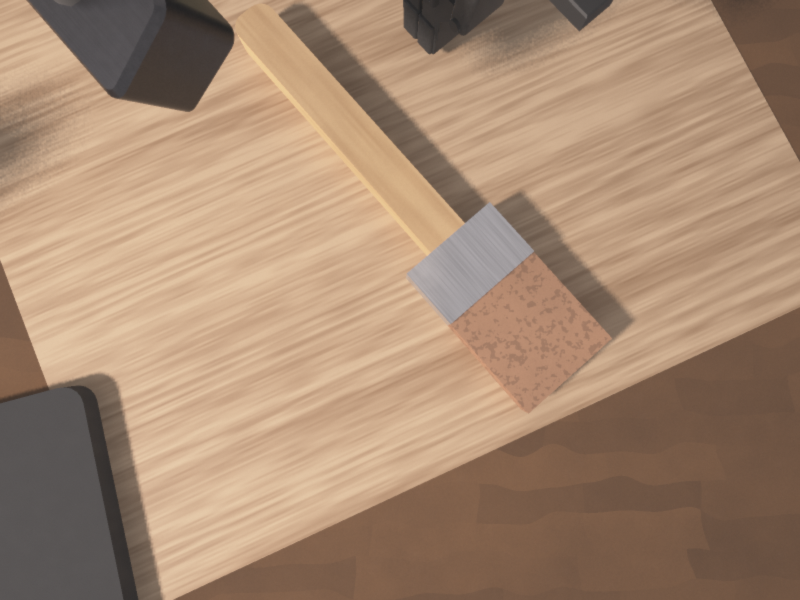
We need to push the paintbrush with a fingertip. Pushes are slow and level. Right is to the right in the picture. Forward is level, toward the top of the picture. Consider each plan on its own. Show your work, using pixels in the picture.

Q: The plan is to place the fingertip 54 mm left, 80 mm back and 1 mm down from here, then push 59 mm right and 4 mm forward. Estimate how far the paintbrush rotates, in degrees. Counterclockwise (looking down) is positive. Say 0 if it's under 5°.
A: Center of mass: (434, 227)
Path: (302, 211) to (444, 200)
Looking along the push, its line passes 11 mm left of the center of mass.
Pushing on the left turns it clockwise.
Answer: -16

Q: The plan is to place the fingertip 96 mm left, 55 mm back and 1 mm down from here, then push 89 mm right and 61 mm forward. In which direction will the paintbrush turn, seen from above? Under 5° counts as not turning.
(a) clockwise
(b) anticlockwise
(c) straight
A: Center of mass: (434, 227)
Path: (202, 153) to (416, 15)
Looking along the push, its line passes 81 mm left of the center of mass.
Pushing on the left turns it clockwise.
Answer: a

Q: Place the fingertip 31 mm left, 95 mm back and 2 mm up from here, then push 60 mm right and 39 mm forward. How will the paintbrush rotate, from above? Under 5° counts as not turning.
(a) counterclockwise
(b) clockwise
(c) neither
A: Center of mass: (434, 227)
Path: (358, 246) to (504, 153)
Looking along the push, its line passes 10 mm left of the center of mass.
Pushing on the left turns it clockwise.
Answer: b

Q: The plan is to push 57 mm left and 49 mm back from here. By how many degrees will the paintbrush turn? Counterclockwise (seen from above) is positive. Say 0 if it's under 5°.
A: Center of mass: (434, 227)
Path: (432, 27) to (297, 138)
Looking along the push, its line passes 66 mm right of the center of mass.
Pushing on the right turns it counterclockwise.
Answer: 19

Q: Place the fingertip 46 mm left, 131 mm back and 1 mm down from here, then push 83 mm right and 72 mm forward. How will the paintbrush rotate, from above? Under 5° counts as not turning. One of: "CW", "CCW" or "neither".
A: Center of mass: (434, 227)
Path: (320, 335) to (522, 162)
Looking along the push, its line passes 3 mm right of the center of mass.
The fingertip meets that side 69° from head-on, so it slides along it, and the force ends up right of the center of mass.
That turns it counterclockwise.
Answer: CCW
